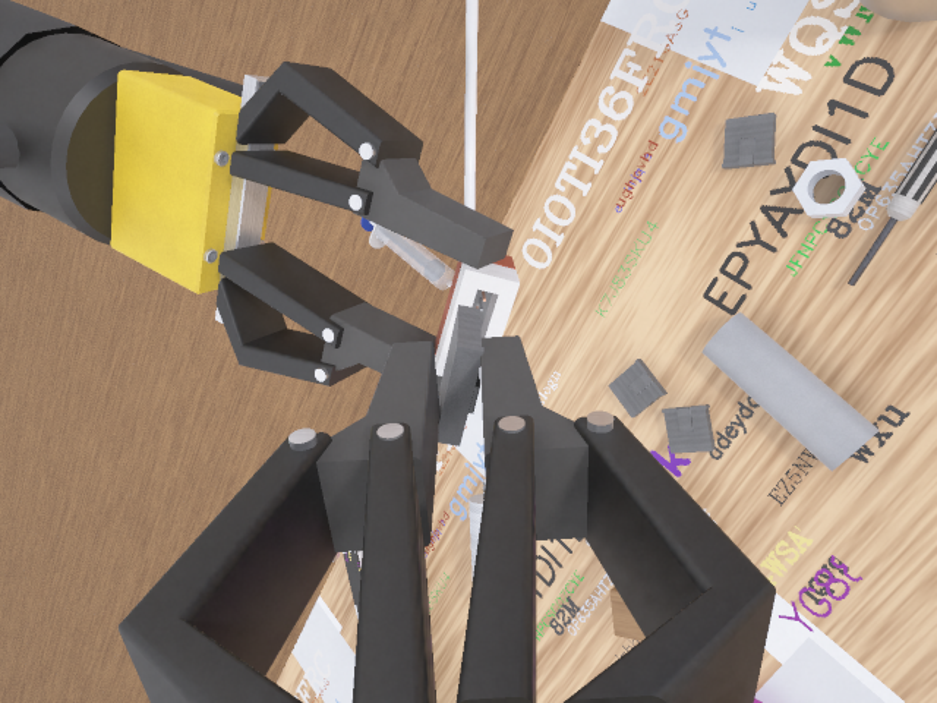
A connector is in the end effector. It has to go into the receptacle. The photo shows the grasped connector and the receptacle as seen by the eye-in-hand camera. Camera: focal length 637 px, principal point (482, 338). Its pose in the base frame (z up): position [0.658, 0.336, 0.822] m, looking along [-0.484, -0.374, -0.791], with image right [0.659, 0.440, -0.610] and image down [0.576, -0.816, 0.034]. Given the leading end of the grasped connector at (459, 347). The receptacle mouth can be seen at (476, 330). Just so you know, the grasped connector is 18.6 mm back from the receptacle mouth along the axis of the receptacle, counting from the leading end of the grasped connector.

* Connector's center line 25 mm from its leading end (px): (458, 398)
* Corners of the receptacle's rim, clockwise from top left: (477, 289), (498, 294), (474, 369), (454, 364)
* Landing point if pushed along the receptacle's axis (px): (457, 318)
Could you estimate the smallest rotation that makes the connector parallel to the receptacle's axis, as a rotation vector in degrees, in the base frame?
[-1, 2, 1]
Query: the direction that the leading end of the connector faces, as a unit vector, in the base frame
[-0.70, 0.01, -0.71]
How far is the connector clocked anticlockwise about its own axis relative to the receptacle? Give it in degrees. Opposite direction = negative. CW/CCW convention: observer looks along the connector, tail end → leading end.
3
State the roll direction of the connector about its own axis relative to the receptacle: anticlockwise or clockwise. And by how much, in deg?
Anticlockwise, 3°
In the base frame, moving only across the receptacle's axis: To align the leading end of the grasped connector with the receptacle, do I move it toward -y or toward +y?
-y
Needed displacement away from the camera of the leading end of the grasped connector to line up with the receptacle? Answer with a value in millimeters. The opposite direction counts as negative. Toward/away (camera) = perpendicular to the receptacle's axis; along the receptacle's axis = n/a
4.3
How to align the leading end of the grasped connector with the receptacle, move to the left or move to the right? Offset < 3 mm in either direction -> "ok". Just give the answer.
Right
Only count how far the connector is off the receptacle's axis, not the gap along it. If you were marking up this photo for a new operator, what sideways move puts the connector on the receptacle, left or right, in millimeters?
Right, 4.9 mm
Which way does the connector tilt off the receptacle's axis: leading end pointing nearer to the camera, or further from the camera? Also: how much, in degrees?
0°
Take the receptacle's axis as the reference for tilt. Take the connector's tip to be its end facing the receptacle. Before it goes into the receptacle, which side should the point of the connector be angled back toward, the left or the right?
It should be angled back toward the left.
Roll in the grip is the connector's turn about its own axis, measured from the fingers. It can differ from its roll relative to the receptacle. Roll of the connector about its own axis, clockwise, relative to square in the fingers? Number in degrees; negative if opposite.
16
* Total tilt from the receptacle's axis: 2°
